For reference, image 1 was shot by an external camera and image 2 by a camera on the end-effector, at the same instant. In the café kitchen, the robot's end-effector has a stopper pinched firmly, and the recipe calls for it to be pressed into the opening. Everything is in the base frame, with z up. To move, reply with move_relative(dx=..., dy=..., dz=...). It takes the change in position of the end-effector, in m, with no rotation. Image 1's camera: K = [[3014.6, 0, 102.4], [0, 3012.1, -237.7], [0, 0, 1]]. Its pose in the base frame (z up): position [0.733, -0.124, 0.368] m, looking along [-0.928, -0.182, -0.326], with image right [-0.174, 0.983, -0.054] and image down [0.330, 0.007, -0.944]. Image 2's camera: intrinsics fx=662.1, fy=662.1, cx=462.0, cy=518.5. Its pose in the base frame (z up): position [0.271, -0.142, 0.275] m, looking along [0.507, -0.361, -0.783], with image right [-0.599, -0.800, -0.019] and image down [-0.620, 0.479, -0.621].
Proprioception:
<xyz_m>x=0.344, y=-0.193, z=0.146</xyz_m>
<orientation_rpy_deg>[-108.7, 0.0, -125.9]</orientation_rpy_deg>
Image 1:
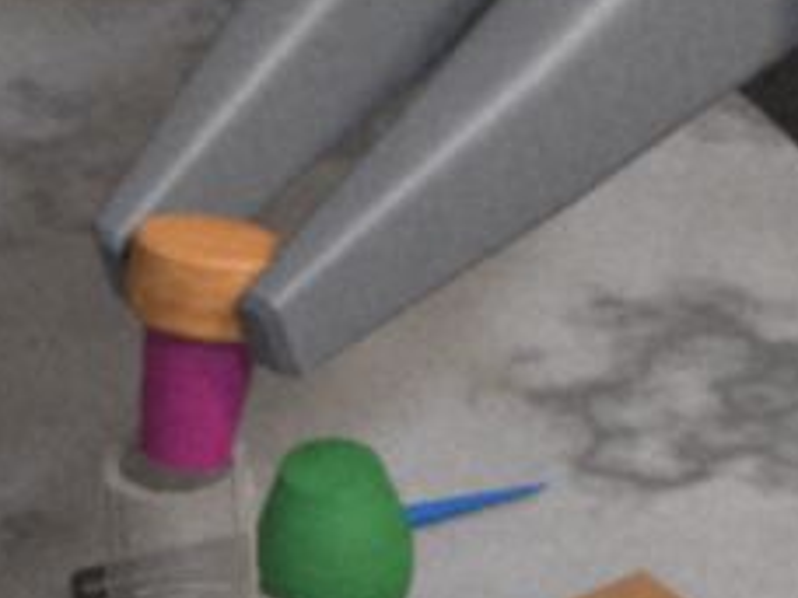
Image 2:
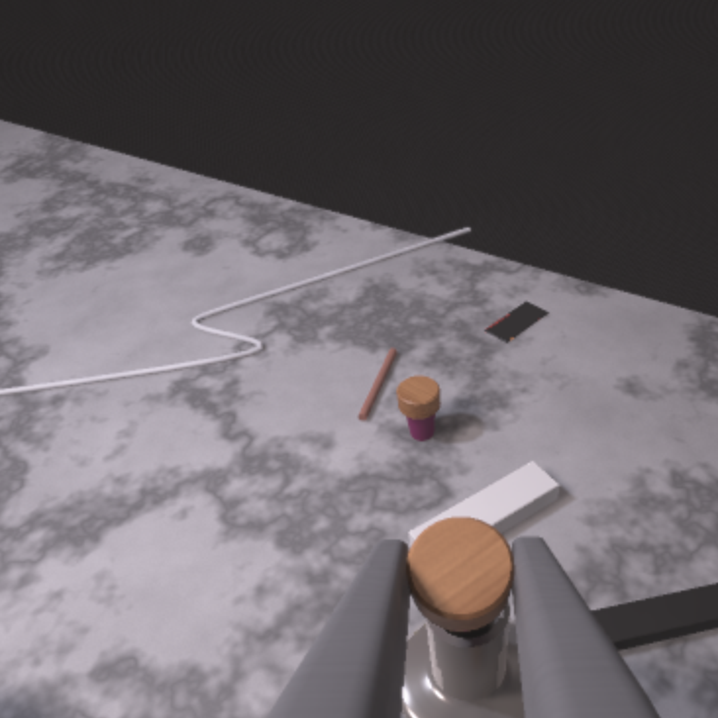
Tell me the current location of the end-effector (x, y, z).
x=0.344, y=-0.193, z=0.146
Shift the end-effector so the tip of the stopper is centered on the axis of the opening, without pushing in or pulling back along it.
move_relative(dx=-0.001, dy=-0.002, dz=0.000)
